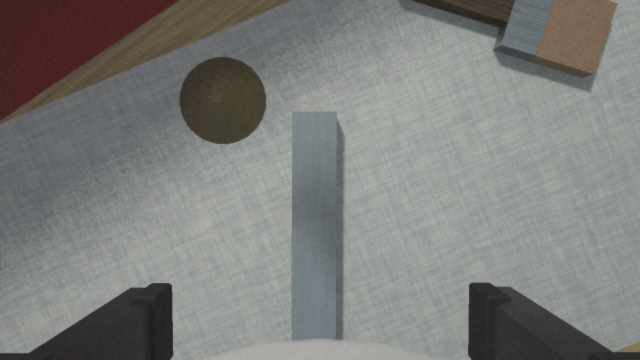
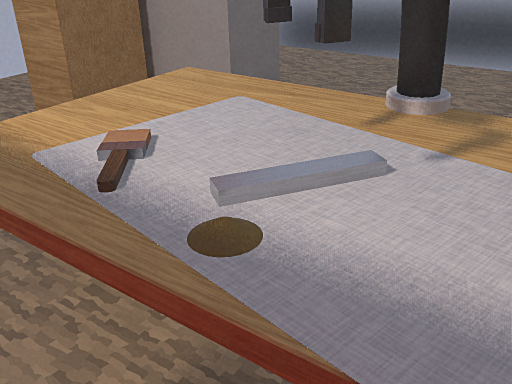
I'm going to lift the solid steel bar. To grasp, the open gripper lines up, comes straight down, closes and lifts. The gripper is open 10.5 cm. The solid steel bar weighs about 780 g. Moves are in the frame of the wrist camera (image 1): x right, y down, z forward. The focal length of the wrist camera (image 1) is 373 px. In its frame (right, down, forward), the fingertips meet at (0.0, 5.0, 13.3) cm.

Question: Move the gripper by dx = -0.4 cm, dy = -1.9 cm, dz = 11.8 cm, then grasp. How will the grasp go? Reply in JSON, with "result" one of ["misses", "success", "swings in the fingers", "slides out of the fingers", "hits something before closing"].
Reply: {"result": "misses"}

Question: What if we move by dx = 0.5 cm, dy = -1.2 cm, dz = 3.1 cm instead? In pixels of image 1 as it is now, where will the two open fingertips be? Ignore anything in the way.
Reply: (211, 267) and (450, 266)

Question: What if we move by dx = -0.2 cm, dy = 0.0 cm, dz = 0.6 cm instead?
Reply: (173, 314) and (456, 314)
